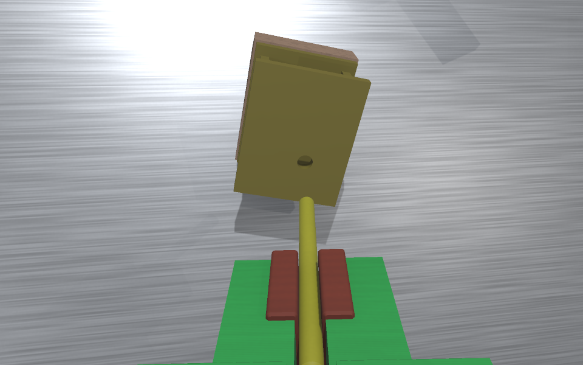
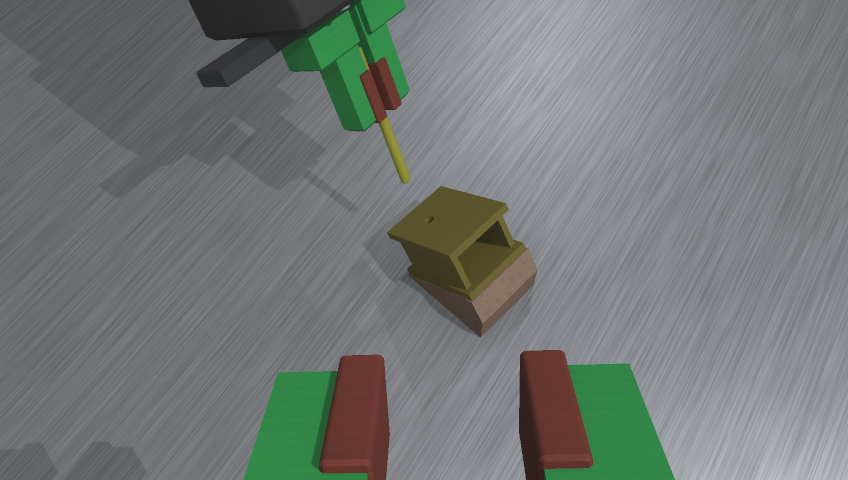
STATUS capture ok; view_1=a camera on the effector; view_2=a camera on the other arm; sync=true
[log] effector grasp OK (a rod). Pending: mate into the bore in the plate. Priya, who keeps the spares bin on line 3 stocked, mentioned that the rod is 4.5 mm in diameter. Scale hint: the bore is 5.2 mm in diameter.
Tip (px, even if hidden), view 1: (306, 202)
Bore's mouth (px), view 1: (305, 162)
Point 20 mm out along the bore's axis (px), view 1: (310, 192)
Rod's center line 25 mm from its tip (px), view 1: (307, 249)
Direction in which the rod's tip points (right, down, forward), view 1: [0.02, -0.43, 0.91]
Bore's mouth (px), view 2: (428, 220)
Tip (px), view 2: (406, 181)
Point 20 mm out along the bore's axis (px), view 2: (410, 184)
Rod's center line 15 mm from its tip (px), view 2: (395, 152)
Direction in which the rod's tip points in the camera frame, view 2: [0.31, 0.79, 0.53]
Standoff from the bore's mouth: 20.8 mm
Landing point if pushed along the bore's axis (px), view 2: (425, 217)
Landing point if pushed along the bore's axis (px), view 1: (301, 170)
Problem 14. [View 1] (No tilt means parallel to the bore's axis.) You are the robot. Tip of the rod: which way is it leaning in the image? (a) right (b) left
a
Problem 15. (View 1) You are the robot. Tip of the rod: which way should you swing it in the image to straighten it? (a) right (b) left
b
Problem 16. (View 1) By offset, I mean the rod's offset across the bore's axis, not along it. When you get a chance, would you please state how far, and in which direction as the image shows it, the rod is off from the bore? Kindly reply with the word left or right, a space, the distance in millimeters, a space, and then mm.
left 1.7 mm
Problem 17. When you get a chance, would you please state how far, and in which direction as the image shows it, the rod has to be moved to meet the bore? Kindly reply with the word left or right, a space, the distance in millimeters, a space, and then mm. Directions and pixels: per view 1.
right 1.7 mm
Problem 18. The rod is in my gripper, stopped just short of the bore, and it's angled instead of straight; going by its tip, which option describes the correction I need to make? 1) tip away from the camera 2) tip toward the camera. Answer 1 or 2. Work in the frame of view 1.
2
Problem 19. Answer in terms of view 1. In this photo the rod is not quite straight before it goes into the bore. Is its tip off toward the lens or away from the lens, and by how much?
Away from the lens, 4°
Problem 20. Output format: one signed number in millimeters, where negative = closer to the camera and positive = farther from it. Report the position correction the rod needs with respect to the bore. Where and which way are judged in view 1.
-2.8
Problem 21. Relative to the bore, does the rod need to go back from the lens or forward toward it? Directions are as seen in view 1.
Forward toward the lens, 2.8 mm.
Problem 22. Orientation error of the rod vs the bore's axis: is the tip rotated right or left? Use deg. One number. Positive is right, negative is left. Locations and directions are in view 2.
-5
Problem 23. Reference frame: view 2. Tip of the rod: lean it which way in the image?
Right
